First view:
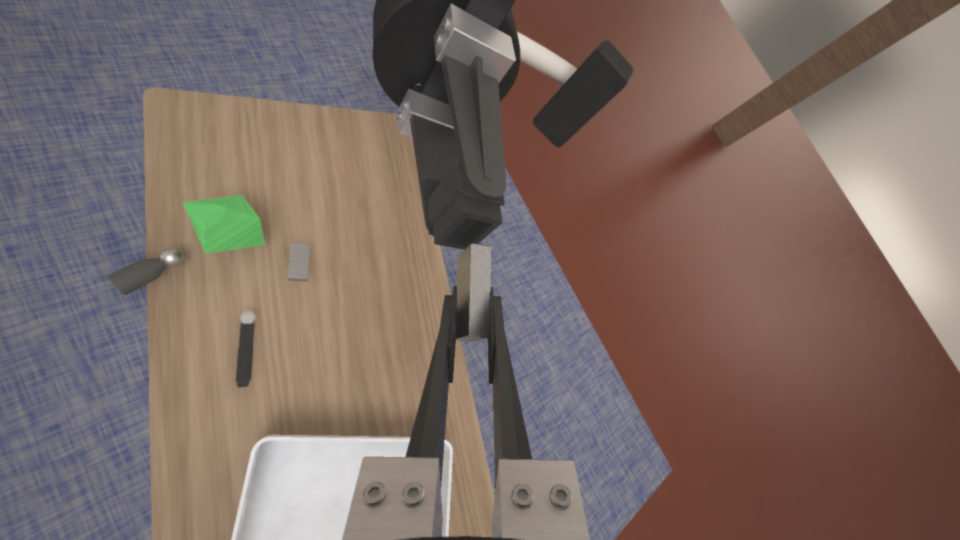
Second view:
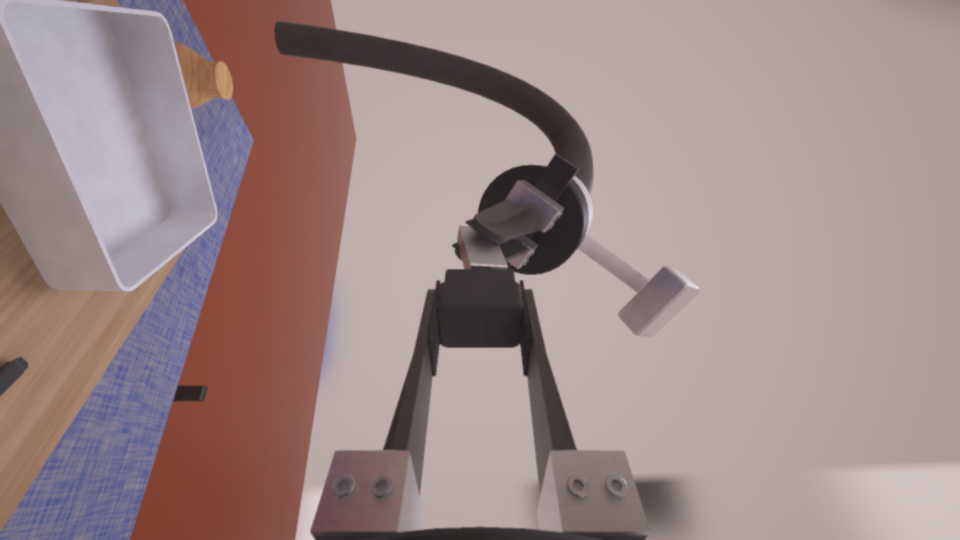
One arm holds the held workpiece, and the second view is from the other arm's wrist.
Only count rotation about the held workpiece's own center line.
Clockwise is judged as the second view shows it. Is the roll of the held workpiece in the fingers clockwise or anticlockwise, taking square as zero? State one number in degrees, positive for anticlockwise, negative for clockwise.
20

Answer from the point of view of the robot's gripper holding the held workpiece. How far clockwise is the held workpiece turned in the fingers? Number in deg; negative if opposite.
20

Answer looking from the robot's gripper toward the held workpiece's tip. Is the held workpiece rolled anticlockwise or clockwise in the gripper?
Clockwise

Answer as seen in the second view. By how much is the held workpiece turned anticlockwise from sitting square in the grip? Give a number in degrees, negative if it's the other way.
20
